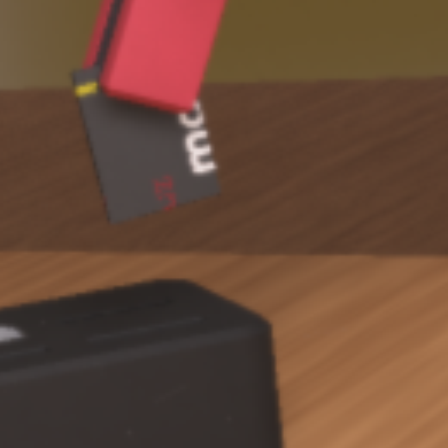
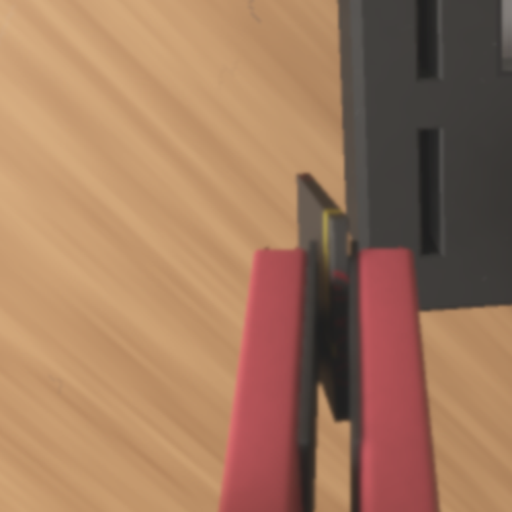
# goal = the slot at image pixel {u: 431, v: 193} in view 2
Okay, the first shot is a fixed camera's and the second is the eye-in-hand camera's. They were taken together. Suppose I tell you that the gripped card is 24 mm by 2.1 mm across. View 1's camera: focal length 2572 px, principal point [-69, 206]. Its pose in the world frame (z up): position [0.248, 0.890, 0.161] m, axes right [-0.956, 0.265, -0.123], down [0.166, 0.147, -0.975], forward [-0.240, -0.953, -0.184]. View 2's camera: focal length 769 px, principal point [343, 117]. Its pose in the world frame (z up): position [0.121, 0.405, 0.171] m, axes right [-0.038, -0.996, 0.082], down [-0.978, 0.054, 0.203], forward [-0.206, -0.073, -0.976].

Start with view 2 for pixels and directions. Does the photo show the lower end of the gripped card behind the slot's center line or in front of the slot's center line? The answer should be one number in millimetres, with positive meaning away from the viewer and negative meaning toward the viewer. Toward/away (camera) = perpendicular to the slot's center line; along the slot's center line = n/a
-10.0

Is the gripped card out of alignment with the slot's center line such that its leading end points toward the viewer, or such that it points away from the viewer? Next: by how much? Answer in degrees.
away, 4 degrees

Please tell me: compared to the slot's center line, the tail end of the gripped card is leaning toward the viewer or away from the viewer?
toward

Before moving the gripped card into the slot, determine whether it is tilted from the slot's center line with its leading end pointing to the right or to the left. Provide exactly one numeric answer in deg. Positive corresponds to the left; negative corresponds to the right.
+8

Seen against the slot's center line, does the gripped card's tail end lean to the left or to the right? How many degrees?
right, 8 degrees

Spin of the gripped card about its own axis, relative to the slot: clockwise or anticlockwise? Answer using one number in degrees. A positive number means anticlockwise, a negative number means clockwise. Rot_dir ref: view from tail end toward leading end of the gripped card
-2

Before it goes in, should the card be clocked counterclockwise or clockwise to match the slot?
counterclockwise
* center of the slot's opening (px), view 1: [148, 329]
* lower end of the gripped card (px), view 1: [165, 209]
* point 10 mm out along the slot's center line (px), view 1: [143, 284]
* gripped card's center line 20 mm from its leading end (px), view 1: [141, 114]
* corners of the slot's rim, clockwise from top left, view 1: [89, 338], [200, 317], [206, 320], [94, 341]
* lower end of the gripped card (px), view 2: [304, 249]
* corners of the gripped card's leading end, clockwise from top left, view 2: [296, 173], [309, 172], [313, 324], [299, 325]
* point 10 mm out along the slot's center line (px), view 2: [441, 210]
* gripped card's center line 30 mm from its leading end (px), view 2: [338, 316]
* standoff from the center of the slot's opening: 30.9 mm
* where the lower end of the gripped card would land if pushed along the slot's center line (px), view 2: [299, 190]
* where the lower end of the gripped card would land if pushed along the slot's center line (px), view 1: [180, 355]

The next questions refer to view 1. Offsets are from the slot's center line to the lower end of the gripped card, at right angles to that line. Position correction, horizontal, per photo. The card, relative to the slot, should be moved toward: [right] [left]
Left

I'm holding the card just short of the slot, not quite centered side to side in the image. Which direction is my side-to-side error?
Rightward.

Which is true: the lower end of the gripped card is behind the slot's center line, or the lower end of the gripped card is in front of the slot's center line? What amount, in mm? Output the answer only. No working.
in front, 25.2 mm

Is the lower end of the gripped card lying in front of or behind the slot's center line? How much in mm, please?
in front, 25.2 mm
